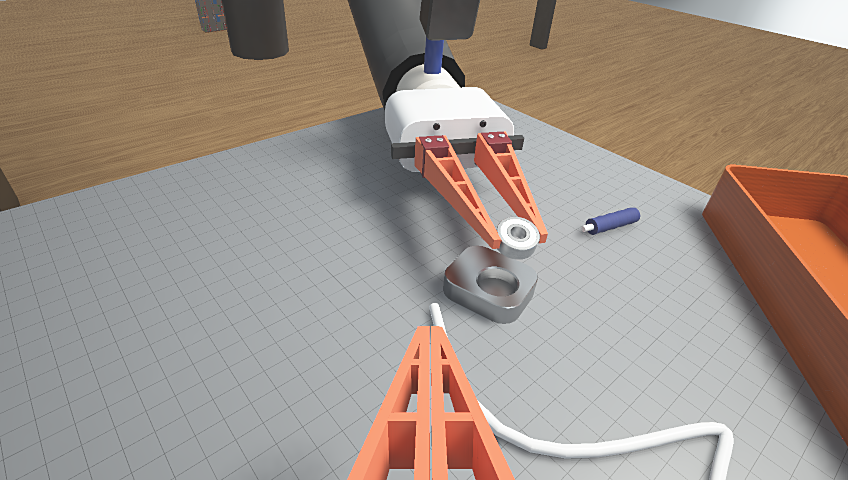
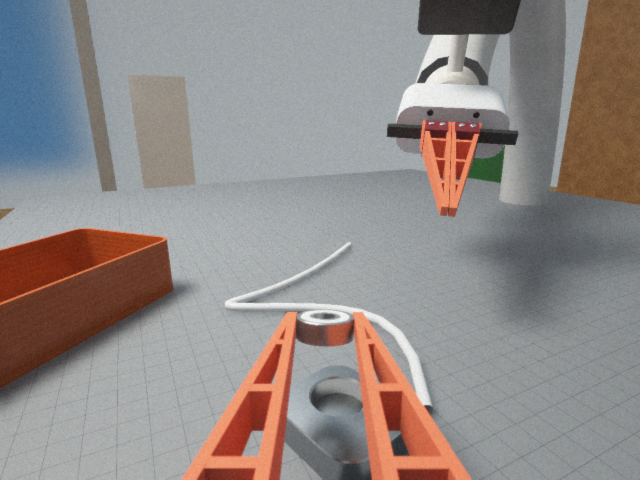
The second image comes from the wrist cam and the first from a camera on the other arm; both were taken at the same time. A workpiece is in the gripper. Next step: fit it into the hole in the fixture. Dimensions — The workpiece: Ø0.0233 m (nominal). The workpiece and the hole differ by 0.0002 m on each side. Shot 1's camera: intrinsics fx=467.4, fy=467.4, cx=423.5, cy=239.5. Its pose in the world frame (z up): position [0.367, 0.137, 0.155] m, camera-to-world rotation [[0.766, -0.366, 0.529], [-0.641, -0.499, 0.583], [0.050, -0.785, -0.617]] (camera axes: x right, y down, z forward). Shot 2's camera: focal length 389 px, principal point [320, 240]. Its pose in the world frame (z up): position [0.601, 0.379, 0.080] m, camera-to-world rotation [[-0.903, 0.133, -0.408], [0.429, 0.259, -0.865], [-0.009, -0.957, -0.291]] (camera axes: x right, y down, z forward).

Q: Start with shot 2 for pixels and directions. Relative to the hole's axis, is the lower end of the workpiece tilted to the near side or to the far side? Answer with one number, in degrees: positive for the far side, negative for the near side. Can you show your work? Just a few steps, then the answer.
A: Lower end at [324, 336]
10 mm back along its center line: [325, 312]
If it were straight, that would be at [324, 314]
The difference has a component of 2.8 px to the far side
At about 1.19 px/mm, that's 2.8 / 1.19 = 2.4 mm
Its back end leans asin(2.4 / 10) = 14° that way, so its lower end points to the near side
Final answer: -14
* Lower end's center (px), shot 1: [514, 242]
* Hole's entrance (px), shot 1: [497, 281]
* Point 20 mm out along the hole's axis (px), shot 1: [502, 254]
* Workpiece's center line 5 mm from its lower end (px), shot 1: [516, 236]
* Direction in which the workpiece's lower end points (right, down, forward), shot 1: [-0.08, 0.62, 0.78]
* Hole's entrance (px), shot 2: [338, 394]
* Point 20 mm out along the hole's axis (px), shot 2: [339, 353]
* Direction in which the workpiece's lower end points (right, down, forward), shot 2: [-0.02, 1.00, 0.06]
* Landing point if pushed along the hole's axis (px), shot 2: [325, 395]
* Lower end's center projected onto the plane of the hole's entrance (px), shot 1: [506, 279]
